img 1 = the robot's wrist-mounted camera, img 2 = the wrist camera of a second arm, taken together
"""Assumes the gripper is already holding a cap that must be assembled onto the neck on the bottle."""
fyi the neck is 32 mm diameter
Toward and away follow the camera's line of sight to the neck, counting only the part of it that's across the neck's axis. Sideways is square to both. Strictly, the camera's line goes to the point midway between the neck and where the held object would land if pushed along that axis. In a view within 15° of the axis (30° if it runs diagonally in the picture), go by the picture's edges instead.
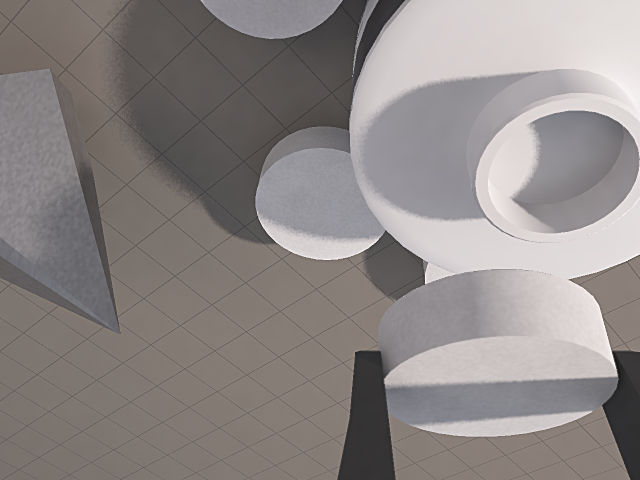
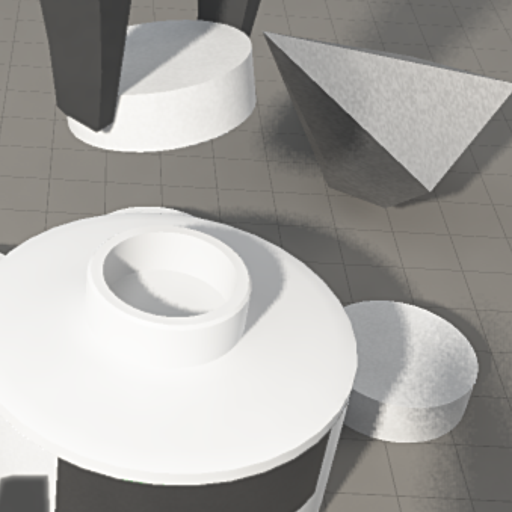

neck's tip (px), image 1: [562, 176]
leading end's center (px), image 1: [485, 330]
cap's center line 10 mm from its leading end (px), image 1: [493, 384]
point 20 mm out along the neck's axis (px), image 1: [590, 246]
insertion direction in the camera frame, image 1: [0.07, -0.63, 0.78]
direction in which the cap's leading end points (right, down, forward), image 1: [0.03, -0.79, 0.61]
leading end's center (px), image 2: [161, 110]
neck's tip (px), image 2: [169, 272]
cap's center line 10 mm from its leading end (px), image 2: [155, 62]
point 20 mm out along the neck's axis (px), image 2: [180, 187]
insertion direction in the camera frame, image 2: [-0.06, 0.77, 0.63]
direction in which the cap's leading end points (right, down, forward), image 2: [0.14, 0.84, 0.52]
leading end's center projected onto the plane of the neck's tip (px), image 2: [151, 207]
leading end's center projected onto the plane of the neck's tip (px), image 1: [470, 244]

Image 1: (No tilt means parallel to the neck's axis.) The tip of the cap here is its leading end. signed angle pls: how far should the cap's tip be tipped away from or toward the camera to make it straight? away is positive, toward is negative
+13°

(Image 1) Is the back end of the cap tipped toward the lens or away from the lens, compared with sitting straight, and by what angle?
Away from the lens, 13°

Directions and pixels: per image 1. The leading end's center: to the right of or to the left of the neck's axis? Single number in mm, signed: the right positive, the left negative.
-19

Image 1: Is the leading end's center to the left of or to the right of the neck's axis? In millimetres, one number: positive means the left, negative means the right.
19

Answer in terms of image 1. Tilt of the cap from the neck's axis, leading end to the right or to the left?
right

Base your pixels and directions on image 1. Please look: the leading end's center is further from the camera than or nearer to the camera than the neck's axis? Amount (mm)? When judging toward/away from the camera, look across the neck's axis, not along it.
further, 10 mm

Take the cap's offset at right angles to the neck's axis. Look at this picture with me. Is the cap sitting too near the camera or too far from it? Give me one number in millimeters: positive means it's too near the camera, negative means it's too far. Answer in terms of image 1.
-10 mm

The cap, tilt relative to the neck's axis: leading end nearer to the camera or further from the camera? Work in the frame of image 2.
nearer

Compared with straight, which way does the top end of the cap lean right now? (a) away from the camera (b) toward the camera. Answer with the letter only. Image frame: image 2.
a
